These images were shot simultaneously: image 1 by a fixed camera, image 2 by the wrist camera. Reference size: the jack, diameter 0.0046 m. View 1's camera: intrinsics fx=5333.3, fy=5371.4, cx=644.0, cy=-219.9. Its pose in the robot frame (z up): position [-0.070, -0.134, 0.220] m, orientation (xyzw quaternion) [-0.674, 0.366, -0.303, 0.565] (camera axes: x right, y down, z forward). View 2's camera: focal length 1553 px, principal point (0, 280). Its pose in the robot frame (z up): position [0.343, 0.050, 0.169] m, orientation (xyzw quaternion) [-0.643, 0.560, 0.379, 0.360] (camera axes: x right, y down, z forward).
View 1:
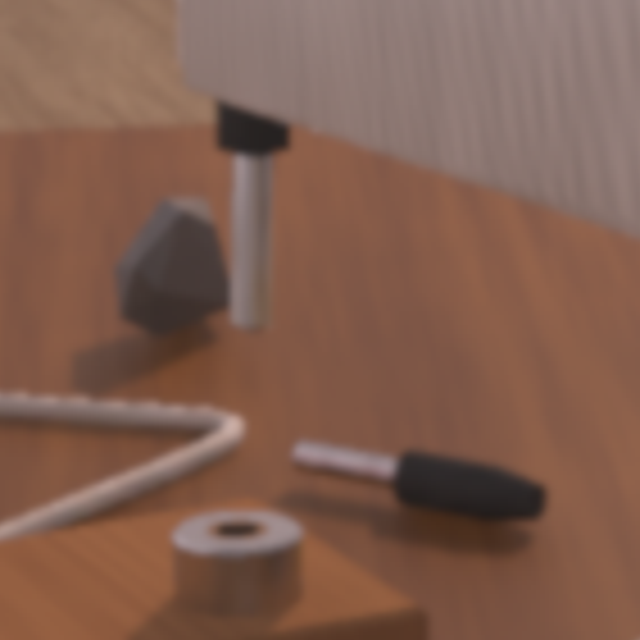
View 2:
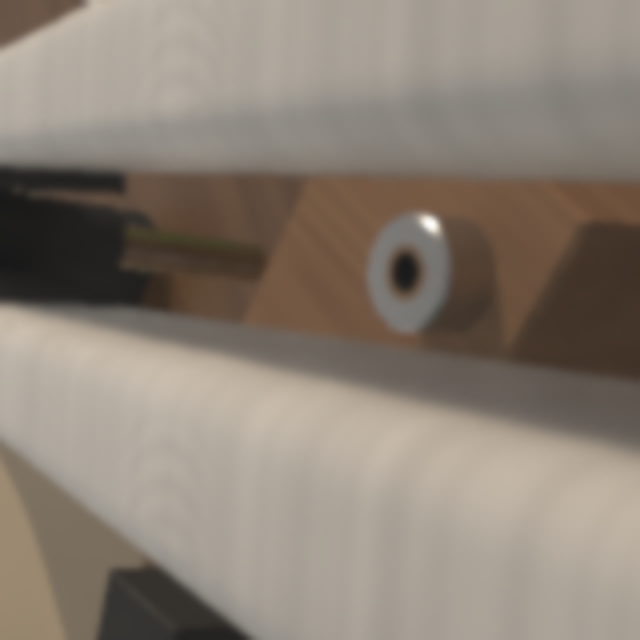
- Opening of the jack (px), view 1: (237, 530)
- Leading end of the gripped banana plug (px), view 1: (251, 328)
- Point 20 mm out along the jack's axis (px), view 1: (233, 334)
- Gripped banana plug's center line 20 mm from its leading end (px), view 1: (253, 127)
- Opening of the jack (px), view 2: (405, 272)
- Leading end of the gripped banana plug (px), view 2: (259, 264)
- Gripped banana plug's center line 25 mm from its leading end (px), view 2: (42, 235)
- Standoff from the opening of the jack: 21 mm
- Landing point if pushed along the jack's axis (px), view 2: (418, 272)
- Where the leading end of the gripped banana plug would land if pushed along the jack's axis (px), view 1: (255, 533)

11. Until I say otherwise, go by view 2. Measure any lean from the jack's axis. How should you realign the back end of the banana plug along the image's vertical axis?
Tilt it down

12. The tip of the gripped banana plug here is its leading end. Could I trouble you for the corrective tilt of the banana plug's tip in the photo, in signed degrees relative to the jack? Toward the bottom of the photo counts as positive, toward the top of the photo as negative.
-4°

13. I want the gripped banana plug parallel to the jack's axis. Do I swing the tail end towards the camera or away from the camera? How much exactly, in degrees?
Towards, 1 degree

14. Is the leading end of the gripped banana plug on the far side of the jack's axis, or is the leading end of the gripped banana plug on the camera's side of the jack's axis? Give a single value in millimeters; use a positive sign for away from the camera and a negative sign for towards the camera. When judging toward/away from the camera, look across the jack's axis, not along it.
-2

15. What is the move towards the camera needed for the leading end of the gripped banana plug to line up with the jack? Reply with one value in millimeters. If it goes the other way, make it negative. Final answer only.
-2

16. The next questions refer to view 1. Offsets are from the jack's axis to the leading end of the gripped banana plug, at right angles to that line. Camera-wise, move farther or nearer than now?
Farther
